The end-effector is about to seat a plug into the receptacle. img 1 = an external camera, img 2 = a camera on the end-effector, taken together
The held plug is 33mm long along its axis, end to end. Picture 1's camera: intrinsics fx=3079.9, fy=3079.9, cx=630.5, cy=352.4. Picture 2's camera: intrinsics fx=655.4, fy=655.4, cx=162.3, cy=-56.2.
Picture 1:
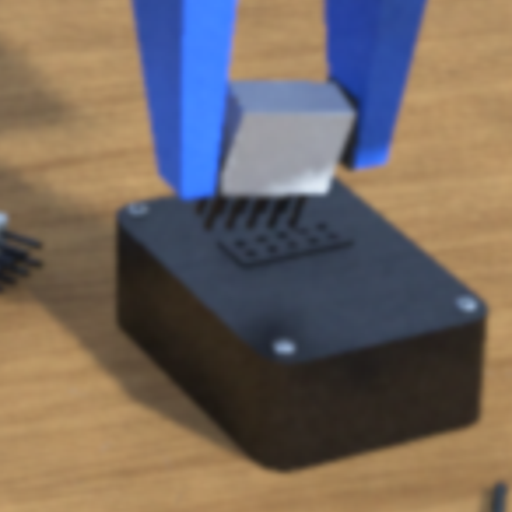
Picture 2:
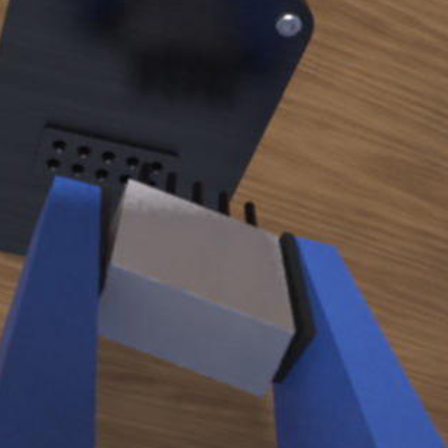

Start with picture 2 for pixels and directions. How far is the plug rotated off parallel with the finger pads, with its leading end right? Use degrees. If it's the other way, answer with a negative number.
10

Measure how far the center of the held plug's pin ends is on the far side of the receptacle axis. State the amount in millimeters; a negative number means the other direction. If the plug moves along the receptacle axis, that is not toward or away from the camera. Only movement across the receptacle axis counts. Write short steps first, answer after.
Picture 2: leading end at [192, 198], receptacle at [104, 166]
Picture 1: leading end at [245, 219], receptacle at [286, 239]
Let g be the gap along the axis, d the offset away from picture 2's camera, and s the offset to the right in picture 2
s ≈ 17.1 mm
In picture 2 it looks 4.6 mm out along the axis: 0.71 g + 0.71 d - 0.06 s = 4.6
In picture 1 it looks -9.0 mm across the axis (right is positive): -0.71 d - 0.7 s = -9.0
Solving: g = 12.1 mm, d = -4.2 mm
=> -4.2

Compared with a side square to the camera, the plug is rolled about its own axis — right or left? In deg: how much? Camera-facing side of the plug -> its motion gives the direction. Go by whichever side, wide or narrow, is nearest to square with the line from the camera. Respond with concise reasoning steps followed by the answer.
Across its leading end, its midline runs from [136, 176] to [248, 219]
Square to the camera, that would run from [133, 194] to [253, 201]
So it's rolled about 19° right
=> 19 degrees right

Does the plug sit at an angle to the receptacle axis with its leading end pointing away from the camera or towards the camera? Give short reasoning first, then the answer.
If it were straight, the plug would be seen about 47° from end-on
It's seen about 31° from end-on
Its back end leans 47 - 31 = 16° towards the camera, so its leading end points away from the camera
=> Away

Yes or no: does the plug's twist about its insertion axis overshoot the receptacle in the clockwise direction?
Yes

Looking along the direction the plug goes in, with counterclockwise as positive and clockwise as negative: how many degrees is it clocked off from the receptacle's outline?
-3°

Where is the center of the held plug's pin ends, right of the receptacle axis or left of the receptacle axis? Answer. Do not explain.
Right

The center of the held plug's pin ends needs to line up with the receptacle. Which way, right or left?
Left

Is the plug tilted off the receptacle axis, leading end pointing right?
Yes

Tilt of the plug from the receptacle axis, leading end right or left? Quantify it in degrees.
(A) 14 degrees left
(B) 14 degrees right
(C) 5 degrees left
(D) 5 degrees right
D
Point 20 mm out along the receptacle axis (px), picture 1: [289, 157]
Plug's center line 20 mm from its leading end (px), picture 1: [272, 146]
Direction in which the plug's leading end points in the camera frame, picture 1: [-0.35, 0.75, 0.55]
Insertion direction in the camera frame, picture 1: [-0.08, 0.87, 0.48]
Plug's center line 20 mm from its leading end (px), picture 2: [190, 268]
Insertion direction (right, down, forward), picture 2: [-0.02, -0.44, 0.90]
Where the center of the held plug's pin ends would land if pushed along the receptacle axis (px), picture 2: [189, 150]
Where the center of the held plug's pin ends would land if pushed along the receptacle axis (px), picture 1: [243, 269]

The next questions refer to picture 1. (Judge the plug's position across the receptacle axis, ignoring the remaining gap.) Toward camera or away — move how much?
15.0 mm away from the camera.

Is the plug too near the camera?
Yes

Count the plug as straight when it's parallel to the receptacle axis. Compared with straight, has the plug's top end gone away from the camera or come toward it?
Toward
